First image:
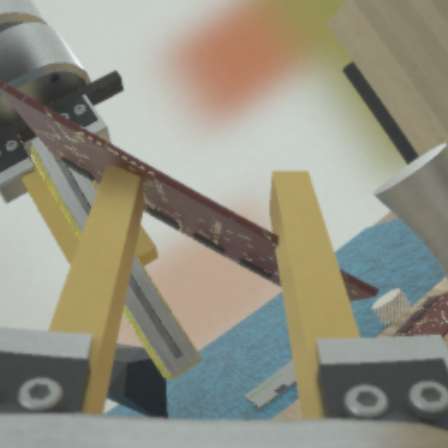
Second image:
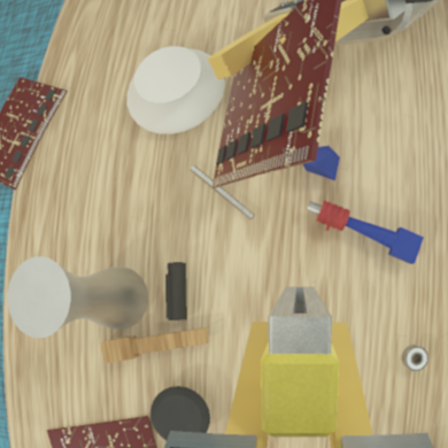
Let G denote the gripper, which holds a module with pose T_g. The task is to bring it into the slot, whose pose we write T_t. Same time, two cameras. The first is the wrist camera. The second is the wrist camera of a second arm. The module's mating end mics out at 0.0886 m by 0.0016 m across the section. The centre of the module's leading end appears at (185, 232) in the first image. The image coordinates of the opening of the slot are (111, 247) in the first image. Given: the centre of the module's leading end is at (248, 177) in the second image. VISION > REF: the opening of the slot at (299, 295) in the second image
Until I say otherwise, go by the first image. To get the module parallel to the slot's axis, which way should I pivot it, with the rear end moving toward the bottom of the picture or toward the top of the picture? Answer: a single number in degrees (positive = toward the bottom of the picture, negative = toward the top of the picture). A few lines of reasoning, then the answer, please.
Leading end at (185, 232)
50 mm back along its center line: (179, 196)
If it were straight, that would be at (211, 184)
The difference has a component of 13.4 px toward the bottom of the picture
At about 4.52 px/mm, that's 13.4 / 4.52 = 3.0 mm
Its rear end leans asin(3.0 / 50) = 3° that way, so its leading end points toward the top of the picture
Answer: -3
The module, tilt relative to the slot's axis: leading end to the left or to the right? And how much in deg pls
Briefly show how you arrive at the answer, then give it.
Leading end at (185, 232)
50 mm back along its center line: (179, 196)
If it were straight, that would be at (211, 184)
The difference has a component of 32.1 px to the left
At about 4.68 px/mm, that's 32.1 / 4.68 = 6.9 mm
Its rear end leans asin(6.9 / 50) = 8° that way, so its leading end points to the right
Answer: Right, 8°
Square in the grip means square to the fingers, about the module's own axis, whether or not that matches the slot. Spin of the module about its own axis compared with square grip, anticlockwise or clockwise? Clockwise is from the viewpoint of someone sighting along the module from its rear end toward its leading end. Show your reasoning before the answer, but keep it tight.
Across its leading end, its midline runs from (65, 163) to (312, 301)
Square in the fingers, that would run from (44, 226) to (328, 234)
So it's rolled about 28° clockwise
Answer: Clockwise
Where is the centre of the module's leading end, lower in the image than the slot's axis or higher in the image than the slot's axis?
Lower
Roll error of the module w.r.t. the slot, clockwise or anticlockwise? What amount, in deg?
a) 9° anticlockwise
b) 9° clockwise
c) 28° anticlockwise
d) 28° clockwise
c
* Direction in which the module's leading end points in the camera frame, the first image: [-0.03, 0.30, 0.95]
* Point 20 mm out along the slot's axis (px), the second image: (300, 229)
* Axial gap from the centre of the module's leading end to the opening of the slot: 39.2 mm
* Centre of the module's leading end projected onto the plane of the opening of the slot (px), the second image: (247, 292)
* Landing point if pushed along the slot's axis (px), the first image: (173, 254)
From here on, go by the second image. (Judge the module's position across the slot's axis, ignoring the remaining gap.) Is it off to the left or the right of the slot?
left
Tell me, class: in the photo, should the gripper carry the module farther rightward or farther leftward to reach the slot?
It should carry it farther rightward.
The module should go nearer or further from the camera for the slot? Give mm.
Nearer, 14.5 mm.
